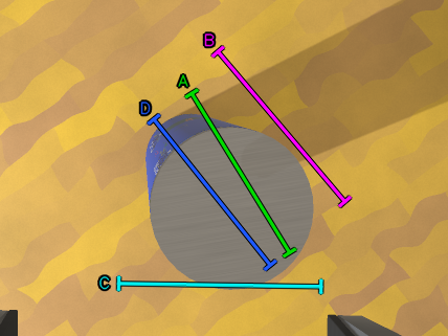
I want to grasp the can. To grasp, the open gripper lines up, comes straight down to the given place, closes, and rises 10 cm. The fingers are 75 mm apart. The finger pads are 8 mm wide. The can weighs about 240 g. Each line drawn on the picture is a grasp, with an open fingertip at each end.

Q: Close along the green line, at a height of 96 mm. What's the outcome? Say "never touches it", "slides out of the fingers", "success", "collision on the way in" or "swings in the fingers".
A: success
